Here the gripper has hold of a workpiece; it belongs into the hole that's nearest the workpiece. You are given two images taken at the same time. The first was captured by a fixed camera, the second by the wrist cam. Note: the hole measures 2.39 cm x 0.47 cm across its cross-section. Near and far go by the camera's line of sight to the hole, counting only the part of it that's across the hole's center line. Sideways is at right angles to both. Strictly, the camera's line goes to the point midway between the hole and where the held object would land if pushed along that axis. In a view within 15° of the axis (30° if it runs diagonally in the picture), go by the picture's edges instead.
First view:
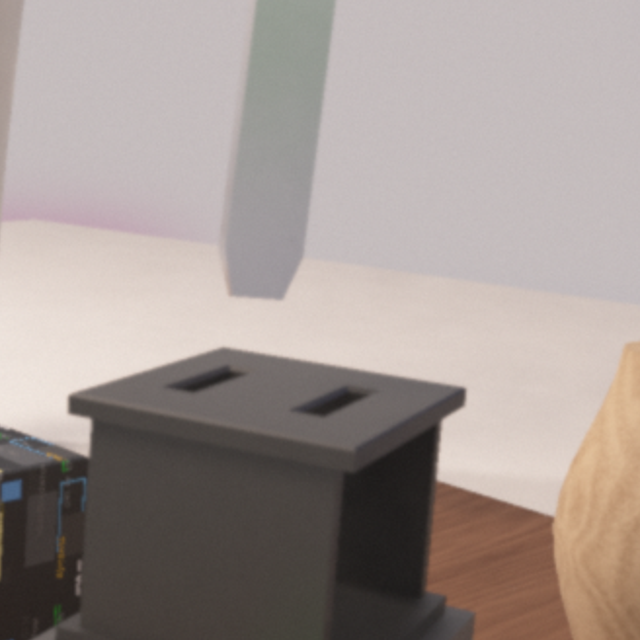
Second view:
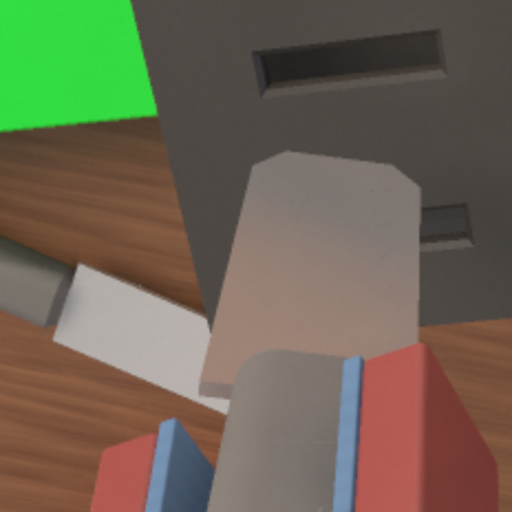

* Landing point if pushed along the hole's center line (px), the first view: [249, 385]
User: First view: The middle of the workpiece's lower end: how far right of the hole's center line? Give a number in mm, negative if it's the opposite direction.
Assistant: 6.7
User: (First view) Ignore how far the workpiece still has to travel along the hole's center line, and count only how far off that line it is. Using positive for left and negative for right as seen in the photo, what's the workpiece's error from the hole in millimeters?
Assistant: -6.7 mm
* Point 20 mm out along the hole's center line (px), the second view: [323, 114]
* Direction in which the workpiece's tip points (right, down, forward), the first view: [-0.12, 0.99, 0.04]
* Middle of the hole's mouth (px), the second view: [349, 64]
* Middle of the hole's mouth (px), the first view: [212, 378]
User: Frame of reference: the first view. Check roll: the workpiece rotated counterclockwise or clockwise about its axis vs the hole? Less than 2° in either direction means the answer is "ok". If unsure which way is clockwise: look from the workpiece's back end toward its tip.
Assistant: Clockwise
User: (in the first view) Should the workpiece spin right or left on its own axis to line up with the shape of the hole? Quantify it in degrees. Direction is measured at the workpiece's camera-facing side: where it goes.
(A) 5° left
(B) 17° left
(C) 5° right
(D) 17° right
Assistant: D
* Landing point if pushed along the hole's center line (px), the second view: [357, 120]
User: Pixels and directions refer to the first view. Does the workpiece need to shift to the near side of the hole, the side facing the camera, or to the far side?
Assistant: far
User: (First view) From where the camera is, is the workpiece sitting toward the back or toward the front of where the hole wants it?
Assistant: front
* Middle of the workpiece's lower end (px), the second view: [338, 161]
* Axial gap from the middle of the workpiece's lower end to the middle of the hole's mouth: 15.6 mm
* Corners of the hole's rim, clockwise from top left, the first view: [168, 387], [231, 365], [253, 369], [192, 391]
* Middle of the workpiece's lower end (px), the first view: [256, 298]
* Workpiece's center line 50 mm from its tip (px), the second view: [318, 323]
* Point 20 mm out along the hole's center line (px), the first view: [220, 268]
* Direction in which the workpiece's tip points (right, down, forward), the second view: [-0.02, -0.51, 0.86]
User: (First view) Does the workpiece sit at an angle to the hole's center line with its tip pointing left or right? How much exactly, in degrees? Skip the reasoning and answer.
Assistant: Left, 3°
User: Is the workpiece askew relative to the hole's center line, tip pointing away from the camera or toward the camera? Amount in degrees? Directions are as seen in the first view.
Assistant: Toward, 6°
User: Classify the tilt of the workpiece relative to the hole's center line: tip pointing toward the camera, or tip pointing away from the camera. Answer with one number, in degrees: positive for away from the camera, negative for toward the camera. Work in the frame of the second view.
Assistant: 4
